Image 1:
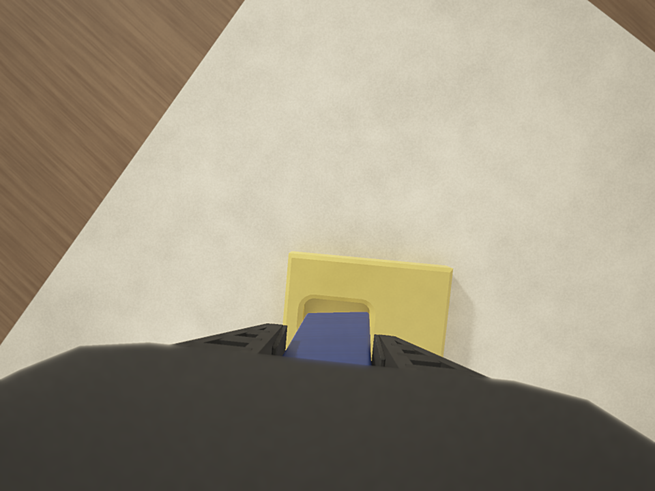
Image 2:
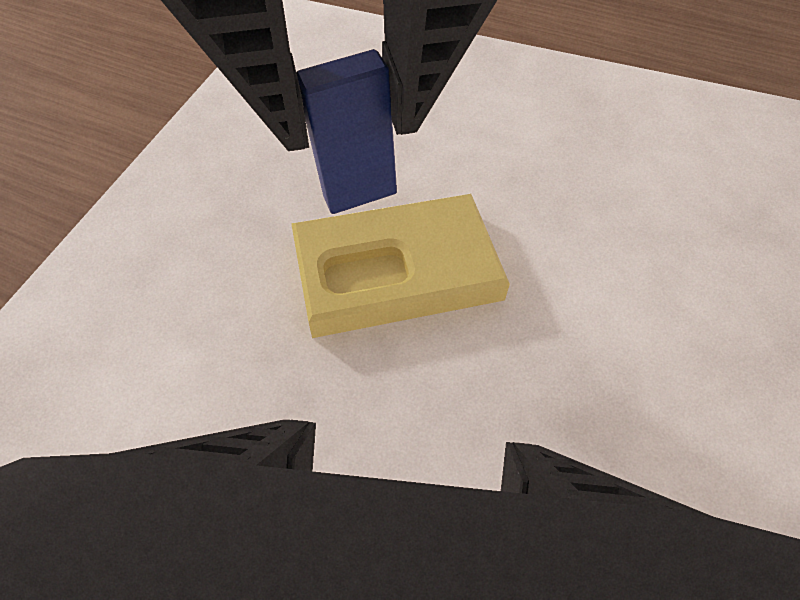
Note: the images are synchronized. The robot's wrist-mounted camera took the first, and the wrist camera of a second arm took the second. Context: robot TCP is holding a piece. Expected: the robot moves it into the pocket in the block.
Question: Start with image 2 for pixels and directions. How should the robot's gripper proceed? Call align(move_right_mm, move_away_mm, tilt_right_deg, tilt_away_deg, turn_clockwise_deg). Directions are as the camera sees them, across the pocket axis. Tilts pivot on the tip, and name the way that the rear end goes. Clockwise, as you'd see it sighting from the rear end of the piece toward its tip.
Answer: align(0.3, -6.0, 3, 2, 8)
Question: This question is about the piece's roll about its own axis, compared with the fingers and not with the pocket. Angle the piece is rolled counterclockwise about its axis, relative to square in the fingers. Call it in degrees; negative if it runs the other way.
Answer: +8
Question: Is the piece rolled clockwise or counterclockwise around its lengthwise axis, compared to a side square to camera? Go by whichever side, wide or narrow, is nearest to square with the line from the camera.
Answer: counterclockwise
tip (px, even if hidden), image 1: (338, 325)
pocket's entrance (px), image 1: (335, 320)
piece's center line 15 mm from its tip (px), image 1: (334, 340)
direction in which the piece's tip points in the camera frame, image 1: [0.11, -0.08, 0.99]
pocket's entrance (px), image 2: (365, 265)
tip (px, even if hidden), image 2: (360, 195)
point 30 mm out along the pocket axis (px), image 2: (361, 202)
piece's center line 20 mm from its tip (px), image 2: (352, 144)
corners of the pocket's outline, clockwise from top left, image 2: (320, 254), (400, 240), (411, 276), (328, 292)
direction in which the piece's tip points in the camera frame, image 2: [0.04, 0.52, 0.85]
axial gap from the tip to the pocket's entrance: 26.8 mm
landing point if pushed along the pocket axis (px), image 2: (363, 251)
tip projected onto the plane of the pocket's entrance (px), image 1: (338, 306)
